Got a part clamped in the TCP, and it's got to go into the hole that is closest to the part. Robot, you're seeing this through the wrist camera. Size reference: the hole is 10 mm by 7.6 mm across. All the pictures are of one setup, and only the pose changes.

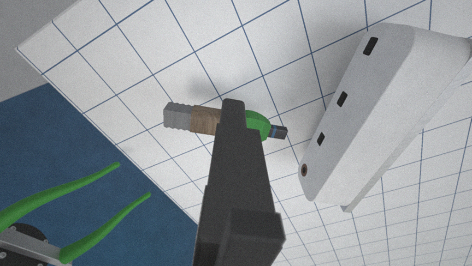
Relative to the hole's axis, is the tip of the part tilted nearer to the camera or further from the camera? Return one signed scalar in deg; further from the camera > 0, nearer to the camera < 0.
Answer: 0

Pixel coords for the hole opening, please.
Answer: (320, 139)

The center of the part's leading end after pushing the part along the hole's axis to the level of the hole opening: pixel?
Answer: (320, 139)

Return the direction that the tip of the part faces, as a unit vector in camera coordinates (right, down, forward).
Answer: [0.98, 0.15, 0.10]

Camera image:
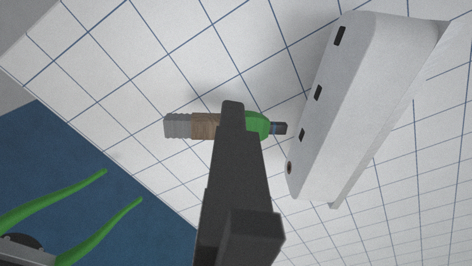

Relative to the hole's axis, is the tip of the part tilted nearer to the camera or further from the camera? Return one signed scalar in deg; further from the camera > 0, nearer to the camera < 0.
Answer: 2

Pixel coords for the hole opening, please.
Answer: (301, 134)

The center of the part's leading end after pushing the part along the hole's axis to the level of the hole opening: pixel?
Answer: (300, 129)

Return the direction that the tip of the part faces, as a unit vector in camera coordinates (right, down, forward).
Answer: [0.99, 0.02, 0.10]

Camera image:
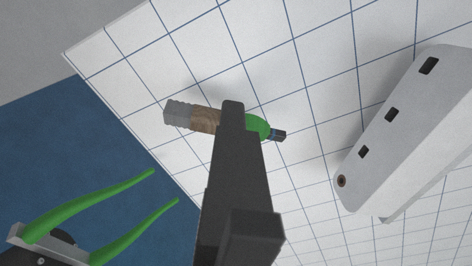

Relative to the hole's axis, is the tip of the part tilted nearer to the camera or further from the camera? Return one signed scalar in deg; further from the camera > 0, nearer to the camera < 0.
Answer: 1

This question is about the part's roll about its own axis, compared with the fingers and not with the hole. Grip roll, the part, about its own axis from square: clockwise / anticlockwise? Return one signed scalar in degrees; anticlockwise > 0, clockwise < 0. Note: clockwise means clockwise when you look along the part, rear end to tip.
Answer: -25

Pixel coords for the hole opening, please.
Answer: (363, 151)

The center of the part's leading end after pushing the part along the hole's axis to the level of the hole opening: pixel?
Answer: (359, 150)

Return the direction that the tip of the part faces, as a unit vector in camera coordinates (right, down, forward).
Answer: [0.97, 0.20, 0.13]

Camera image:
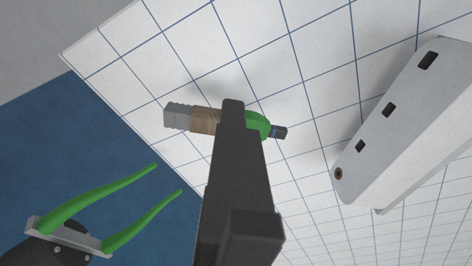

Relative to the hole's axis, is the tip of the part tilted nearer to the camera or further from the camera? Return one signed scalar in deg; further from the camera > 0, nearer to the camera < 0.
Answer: 0

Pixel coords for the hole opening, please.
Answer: (360, 146)

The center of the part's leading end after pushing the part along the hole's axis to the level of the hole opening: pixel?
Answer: (360, 145)

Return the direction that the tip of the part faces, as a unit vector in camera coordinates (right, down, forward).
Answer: [0.98, 0.15, 0.10]

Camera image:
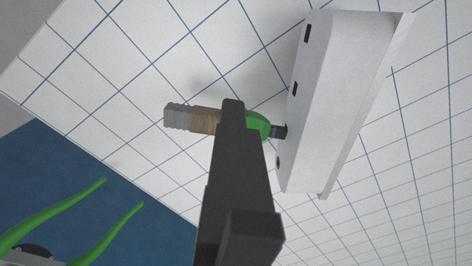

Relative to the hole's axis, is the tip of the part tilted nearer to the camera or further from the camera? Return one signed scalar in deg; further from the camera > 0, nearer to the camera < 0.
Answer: 3

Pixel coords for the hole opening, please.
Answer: (285, 130)

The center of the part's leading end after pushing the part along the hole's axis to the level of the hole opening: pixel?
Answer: (286, 133)

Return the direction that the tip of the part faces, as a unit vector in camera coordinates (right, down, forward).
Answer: [0.98, 0.15, 0.10]

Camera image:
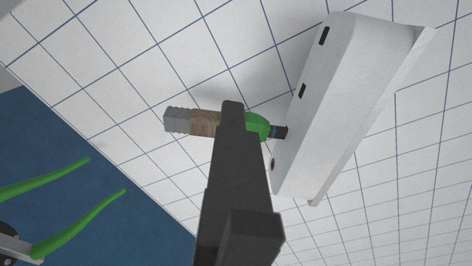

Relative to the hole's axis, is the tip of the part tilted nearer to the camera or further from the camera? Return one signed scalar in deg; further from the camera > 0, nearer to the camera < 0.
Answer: -1

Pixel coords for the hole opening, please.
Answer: (285, 132)

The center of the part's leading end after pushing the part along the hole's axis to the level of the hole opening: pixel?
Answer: (285, 133)

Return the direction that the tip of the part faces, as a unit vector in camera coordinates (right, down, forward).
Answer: [0.99, 0.12, 0.07]

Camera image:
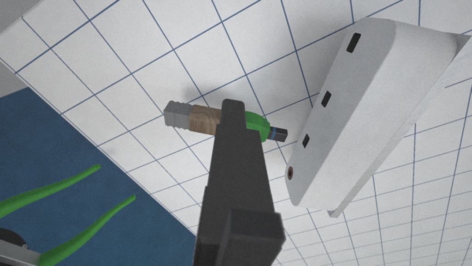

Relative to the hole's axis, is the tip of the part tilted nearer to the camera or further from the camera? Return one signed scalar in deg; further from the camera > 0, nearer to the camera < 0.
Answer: -5

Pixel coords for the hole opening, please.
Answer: (305, 140)

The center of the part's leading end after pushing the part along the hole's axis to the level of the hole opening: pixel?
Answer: (304, 139)

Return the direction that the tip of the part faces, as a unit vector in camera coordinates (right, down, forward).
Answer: [0.98, 0.19, 0.01]

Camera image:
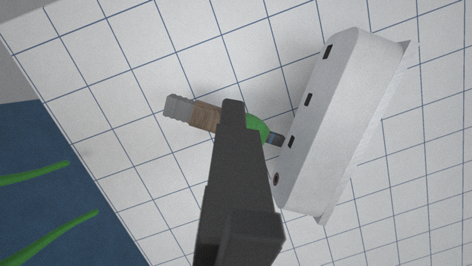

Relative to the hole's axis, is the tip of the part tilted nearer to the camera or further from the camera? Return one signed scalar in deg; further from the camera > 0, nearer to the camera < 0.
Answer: 1

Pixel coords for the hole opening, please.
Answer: (291, 141)

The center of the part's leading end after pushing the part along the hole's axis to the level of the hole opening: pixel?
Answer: (290, 143)

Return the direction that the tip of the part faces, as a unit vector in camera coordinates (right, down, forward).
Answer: [0.94, 0.30, 0.15]
